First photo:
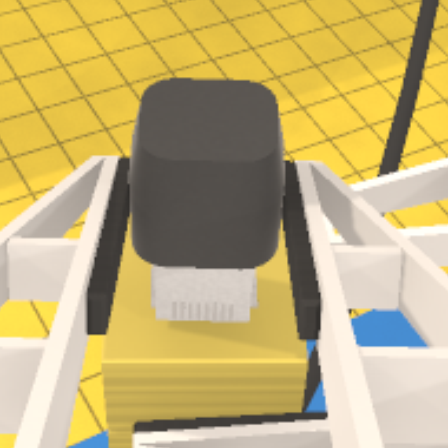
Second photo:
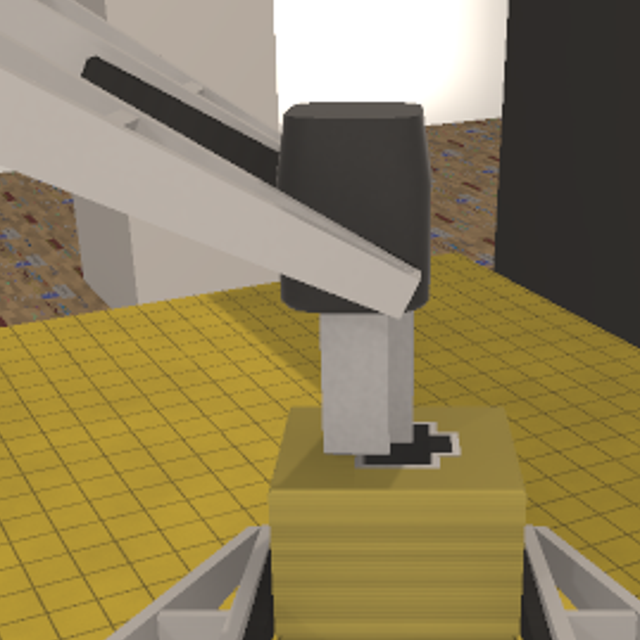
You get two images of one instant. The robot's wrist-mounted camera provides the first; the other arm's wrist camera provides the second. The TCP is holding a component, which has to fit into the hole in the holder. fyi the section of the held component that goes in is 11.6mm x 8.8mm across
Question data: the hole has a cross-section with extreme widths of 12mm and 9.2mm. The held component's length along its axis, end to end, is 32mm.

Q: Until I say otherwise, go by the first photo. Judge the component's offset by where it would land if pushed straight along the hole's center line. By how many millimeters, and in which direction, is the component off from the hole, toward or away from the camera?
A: 3.9 mm toward the camera
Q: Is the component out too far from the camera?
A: No
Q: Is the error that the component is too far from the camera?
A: No
